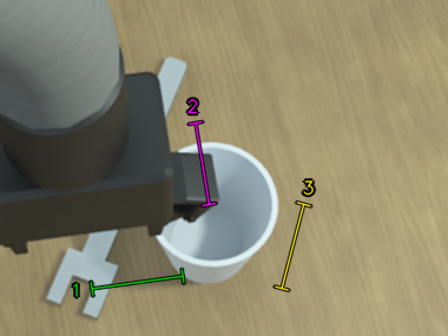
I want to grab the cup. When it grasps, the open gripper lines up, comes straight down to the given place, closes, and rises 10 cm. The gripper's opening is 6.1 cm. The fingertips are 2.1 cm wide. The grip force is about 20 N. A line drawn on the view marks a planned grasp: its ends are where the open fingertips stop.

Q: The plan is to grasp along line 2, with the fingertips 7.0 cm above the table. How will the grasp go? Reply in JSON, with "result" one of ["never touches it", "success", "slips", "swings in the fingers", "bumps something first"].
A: {"result": "success"}
